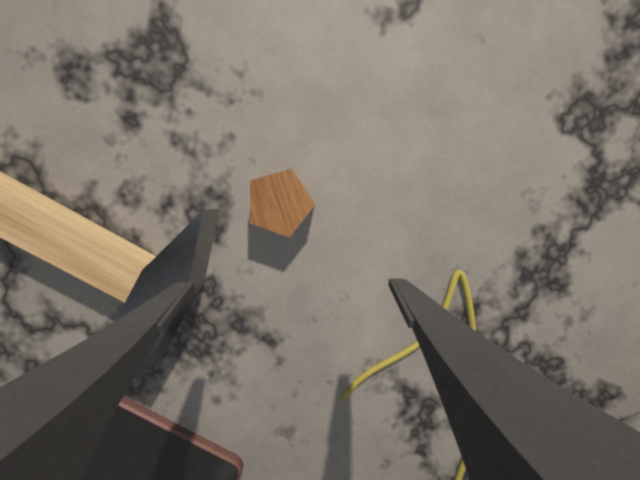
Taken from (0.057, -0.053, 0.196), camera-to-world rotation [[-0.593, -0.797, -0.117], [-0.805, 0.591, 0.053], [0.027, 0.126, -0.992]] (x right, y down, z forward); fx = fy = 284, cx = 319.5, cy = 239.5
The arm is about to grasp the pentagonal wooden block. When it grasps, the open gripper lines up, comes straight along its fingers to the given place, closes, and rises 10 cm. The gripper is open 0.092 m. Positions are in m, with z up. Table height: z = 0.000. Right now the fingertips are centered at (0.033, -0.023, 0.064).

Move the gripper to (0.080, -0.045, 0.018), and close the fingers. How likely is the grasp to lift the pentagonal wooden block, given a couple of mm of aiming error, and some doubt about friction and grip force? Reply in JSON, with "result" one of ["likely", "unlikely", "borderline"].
{"result": "borderline"}
